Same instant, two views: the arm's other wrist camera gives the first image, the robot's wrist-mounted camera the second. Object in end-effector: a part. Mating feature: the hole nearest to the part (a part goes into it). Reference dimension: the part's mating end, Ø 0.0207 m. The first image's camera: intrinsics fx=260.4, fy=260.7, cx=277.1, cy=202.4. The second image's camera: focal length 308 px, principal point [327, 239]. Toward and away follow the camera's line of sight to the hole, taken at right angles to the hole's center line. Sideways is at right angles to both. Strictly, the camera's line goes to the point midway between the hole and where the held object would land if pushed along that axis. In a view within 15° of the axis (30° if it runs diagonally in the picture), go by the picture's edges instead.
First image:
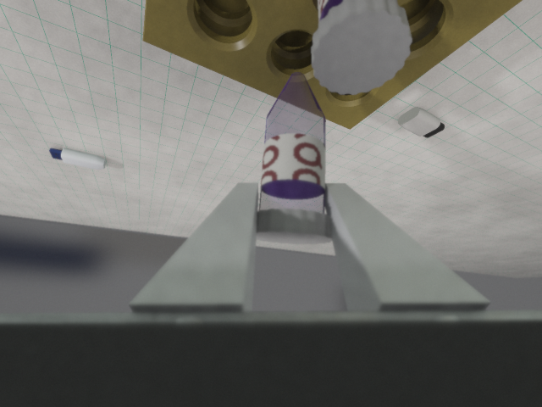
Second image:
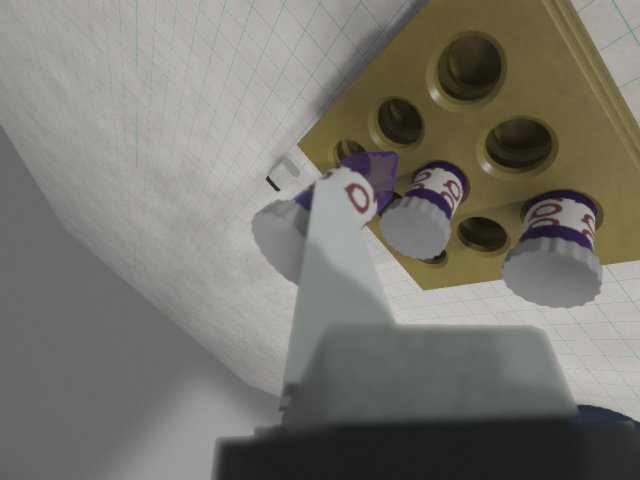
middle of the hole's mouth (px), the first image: [296, 58]
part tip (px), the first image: [297, 77]
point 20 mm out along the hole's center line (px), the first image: [296, 96]
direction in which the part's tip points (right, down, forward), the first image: [0.06, -0.96, 0.27]
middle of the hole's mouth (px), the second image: [395, 127]
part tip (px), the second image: [392, 157]
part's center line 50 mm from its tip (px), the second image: [307, 233]
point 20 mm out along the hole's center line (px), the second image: [373, 151]
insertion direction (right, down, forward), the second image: [0.52, -0.65, 0.55]
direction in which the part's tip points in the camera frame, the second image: [0.60, -0.58, 0.55]
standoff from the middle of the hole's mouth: 18 mm
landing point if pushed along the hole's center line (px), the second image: [410, 135]
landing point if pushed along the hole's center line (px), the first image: [297, 42]
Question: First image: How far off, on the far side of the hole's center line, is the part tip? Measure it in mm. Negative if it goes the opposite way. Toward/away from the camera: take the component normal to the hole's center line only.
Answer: -7
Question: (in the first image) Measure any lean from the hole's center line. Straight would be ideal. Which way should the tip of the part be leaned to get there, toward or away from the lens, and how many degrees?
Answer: Away from the lens, 6°
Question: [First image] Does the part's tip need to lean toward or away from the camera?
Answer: It needs to lean away from the camera.
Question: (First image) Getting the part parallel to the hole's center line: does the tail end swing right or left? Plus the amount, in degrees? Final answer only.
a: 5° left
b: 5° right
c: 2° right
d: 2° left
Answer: c
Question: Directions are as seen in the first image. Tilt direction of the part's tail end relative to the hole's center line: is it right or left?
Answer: left
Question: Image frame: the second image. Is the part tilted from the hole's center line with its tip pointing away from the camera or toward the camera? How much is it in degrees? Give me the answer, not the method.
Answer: 0°
